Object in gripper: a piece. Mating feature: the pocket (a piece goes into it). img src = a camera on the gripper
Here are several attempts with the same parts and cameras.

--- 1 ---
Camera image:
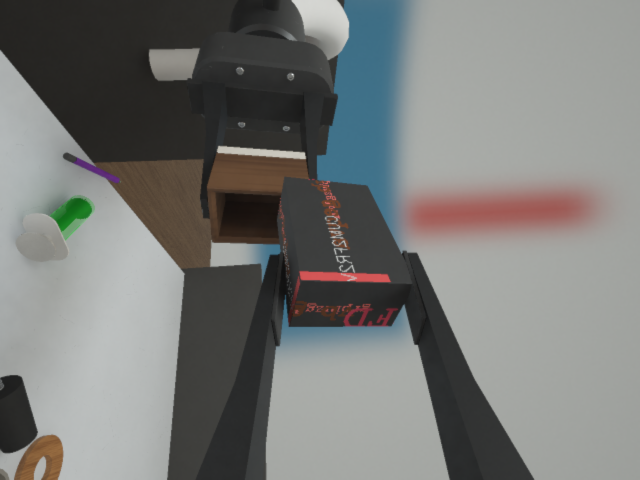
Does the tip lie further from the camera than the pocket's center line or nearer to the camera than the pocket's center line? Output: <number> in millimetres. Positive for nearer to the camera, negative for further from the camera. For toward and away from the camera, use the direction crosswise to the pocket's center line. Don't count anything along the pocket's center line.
+13.4
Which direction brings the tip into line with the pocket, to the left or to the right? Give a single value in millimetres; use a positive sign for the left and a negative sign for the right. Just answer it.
+31.4
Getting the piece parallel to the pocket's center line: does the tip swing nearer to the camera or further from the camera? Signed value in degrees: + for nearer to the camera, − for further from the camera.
-1.2
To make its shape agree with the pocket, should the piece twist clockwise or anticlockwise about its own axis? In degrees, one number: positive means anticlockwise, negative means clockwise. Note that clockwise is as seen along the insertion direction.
+4.7

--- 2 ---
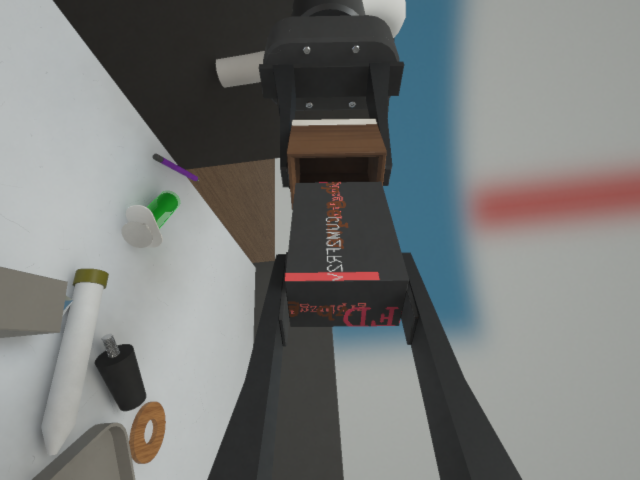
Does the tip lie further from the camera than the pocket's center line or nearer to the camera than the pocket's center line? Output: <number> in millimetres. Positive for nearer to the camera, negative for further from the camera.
0.0
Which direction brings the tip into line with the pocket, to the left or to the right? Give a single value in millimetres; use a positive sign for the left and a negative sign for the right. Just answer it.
0.0
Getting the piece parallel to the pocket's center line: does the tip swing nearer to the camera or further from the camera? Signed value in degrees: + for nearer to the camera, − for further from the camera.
0.0
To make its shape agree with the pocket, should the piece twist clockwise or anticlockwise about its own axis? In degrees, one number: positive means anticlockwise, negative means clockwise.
0.0

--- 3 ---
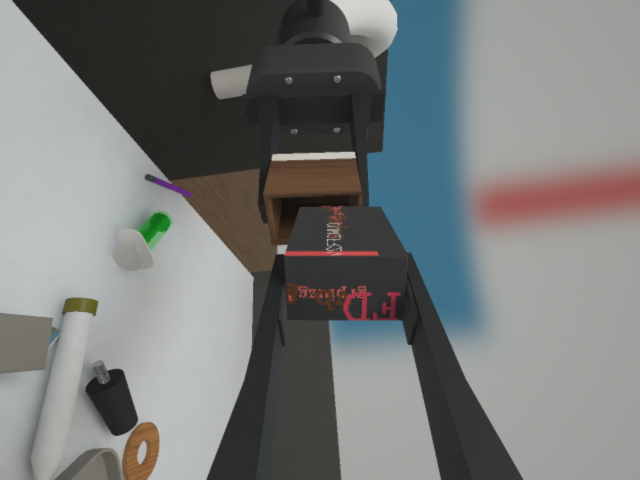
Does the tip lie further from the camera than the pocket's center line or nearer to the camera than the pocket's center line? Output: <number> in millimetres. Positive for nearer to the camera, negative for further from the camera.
+2.1
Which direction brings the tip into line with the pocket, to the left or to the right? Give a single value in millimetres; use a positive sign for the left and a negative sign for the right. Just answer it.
+13.5
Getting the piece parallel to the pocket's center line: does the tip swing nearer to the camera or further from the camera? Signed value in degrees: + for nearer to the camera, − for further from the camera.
+19.3
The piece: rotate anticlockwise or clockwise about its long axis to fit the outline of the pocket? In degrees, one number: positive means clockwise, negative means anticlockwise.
-0.9

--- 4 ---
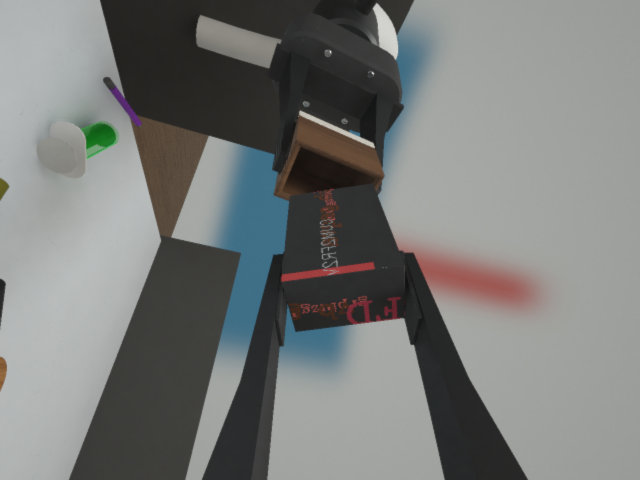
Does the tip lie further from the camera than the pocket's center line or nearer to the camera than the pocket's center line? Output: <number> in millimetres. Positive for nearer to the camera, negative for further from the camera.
-3.3
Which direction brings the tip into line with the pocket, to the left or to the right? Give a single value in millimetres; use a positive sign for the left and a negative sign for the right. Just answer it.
+2.1
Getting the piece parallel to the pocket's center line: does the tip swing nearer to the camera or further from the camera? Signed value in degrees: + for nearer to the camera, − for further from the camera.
+3.7
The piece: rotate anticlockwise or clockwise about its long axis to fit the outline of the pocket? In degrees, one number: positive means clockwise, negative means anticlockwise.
+32.4

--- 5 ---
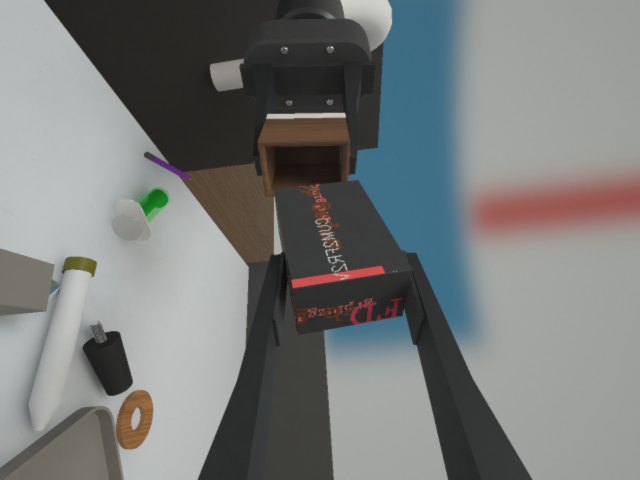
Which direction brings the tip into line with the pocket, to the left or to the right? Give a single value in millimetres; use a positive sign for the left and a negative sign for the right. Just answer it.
+7.2
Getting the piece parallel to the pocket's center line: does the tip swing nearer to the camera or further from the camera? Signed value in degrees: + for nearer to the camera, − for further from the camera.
+0.7
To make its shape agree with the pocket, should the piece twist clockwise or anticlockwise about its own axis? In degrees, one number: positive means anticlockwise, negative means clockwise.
0.0

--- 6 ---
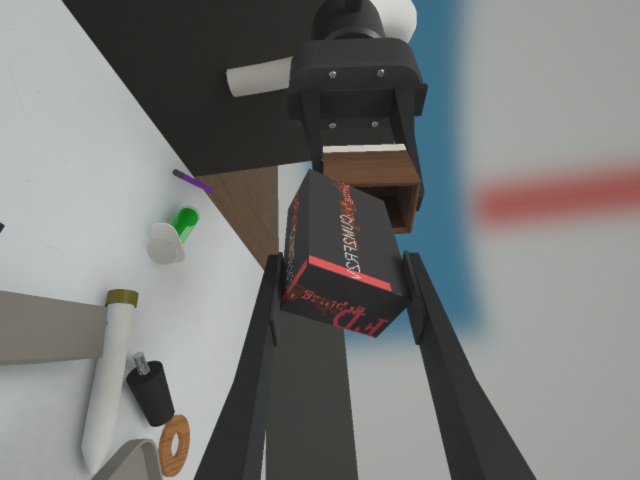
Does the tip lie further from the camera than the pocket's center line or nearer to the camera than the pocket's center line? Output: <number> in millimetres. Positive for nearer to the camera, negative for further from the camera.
+17.1
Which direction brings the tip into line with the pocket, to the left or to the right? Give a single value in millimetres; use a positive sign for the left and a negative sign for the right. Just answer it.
-17.2
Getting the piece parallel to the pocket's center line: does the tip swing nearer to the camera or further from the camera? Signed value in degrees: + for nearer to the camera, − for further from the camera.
+0.3
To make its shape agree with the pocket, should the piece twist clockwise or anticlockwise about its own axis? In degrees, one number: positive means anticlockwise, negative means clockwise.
+28.1

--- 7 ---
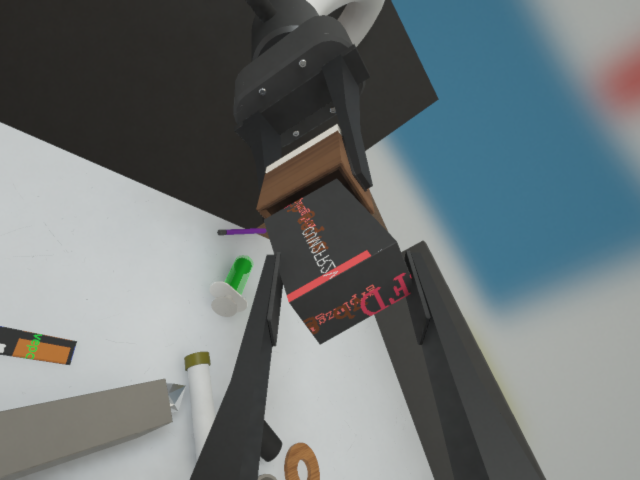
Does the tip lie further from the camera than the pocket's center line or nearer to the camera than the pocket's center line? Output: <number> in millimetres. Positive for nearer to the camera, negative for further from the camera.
+0.6
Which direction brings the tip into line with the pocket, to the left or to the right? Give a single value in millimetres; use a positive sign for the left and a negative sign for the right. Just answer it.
-2.4
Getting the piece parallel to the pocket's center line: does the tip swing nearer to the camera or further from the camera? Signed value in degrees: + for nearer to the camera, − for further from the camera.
+10.5
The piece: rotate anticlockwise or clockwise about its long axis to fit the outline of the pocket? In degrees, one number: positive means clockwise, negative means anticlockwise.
-8.2
